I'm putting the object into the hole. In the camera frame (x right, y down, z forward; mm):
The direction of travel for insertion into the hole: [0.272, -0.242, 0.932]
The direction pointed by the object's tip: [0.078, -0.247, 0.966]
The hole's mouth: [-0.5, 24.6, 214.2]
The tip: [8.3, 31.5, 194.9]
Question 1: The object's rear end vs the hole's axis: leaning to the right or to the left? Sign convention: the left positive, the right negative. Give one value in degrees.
-11
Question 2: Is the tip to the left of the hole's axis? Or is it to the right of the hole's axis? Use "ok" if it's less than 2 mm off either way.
Right
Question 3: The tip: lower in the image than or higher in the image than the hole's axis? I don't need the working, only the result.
Lower
